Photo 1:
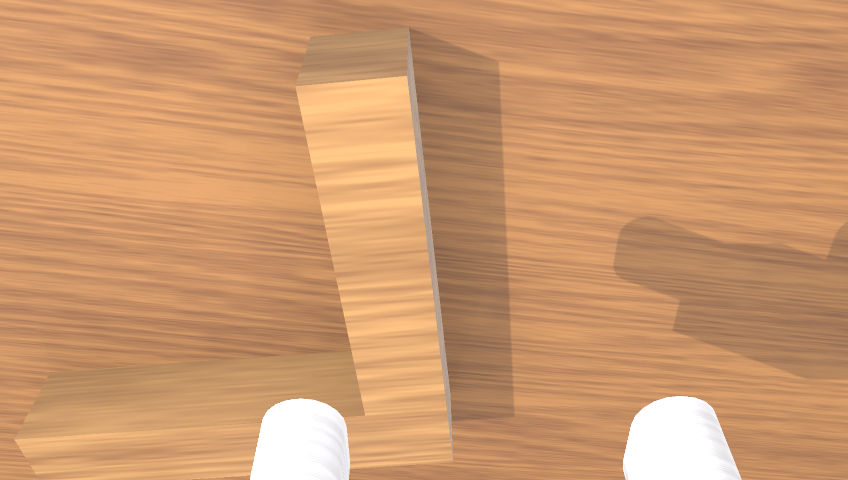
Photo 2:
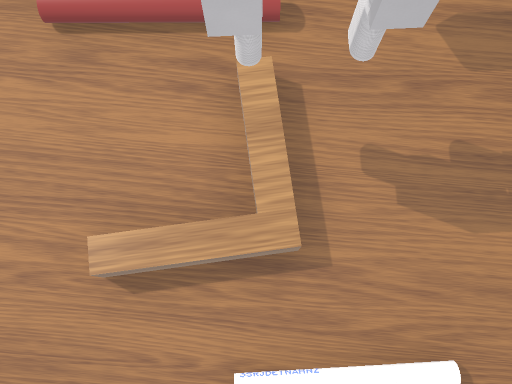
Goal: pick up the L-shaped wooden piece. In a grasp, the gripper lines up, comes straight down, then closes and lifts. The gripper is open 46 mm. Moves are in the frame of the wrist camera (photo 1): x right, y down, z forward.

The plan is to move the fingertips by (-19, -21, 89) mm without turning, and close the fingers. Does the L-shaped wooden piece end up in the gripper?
Yes
